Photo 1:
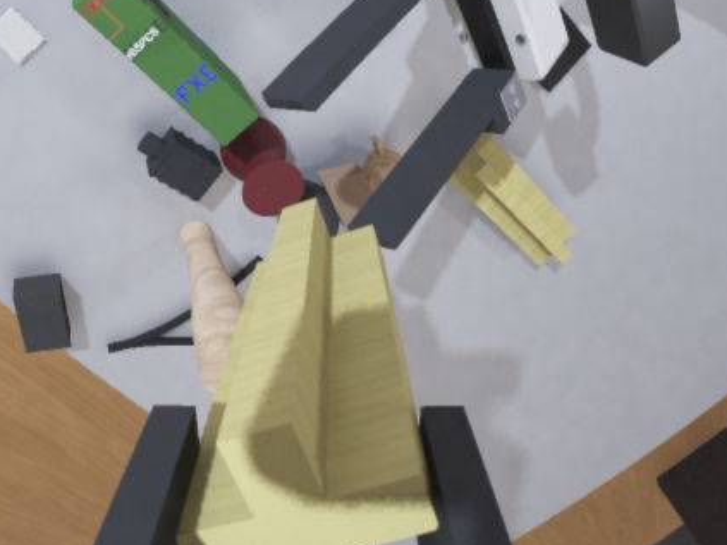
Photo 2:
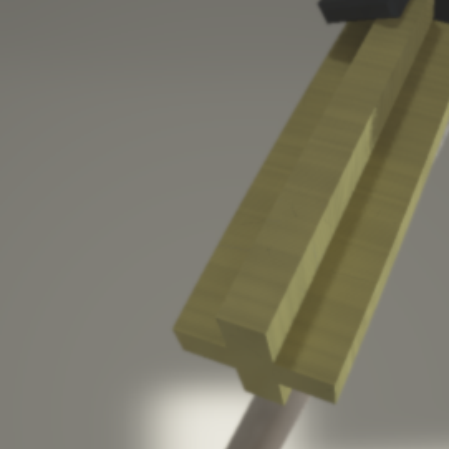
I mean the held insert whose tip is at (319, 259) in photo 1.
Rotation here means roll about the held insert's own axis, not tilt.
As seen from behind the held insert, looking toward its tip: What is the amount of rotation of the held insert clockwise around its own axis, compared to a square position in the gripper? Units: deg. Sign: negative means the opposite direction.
-19

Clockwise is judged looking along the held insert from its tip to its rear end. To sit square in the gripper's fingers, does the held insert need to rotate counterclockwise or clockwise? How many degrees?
counterclockwise, 19 degrees

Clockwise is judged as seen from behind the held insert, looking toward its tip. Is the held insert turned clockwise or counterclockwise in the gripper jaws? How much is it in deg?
counterclockwise, 19 degrees
